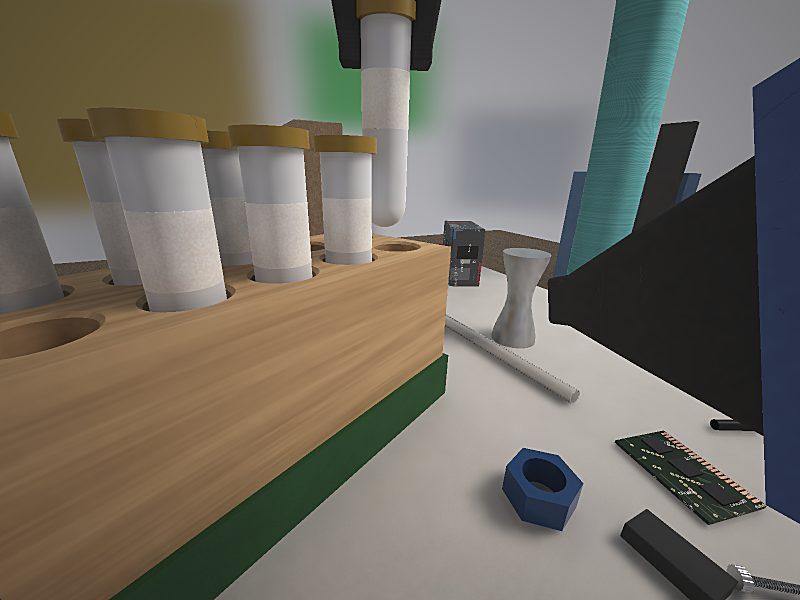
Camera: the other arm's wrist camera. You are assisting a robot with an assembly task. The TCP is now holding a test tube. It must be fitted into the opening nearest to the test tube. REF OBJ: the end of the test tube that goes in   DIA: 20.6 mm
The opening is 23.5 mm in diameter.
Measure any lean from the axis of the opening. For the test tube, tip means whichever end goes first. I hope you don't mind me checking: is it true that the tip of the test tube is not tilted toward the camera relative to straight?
Yes

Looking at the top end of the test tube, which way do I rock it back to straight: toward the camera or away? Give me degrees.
Away from the camera, 2°

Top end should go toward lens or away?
away

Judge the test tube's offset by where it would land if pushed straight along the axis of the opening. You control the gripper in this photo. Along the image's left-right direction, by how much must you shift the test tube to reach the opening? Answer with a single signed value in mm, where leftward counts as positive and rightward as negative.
-6 mm

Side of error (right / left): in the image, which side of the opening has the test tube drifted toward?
Left

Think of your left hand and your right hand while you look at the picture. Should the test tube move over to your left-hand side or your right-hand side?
It should move over to the right-hand side.
